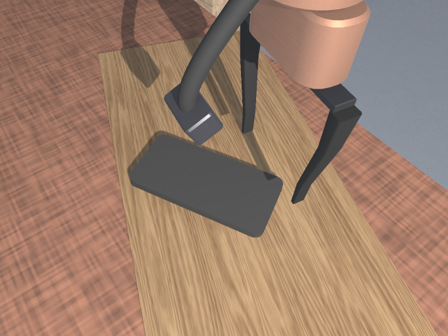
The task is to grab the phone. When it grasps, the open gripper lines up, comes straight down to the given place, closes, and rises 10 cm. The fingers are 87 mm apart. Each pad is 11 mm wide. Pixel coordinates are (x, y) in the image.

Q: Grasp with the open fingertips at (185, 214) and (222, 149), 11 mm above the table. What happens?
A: The fingers miss it, and close on air.
